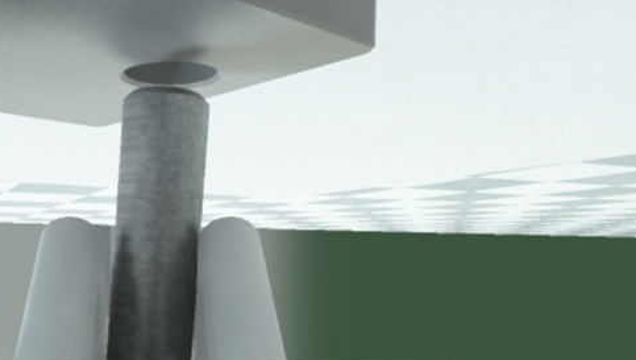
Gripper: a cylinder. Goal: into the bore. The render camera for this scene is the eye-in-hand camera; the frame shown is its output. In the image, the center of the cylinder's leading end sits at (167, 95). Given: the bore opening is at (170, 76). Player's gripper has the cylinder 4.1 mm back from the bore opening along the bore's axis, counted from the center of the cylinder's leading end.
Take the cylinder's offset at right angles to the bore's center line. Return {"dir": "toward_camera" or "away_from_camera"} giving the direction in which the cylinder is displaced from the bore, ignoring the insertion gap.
{"dir": "toward_camera"}
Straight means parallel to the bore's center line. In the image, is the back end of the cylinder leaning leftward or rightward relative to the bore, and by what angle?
Leftward, 4°
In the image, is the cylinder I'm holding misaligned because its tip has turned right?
Yes
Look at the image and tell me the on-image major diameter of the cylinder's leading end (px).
71
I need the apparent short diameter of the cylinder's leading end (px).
18
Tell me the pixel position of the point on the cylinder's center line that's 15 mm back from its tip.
(158, 222)
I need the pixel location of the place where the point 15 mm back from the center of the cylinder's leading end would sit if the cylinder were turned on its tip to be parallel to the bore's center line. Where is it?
(166, 222)
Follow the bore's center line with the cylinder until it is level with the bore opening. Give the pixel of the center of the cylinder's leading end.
(167, 60)
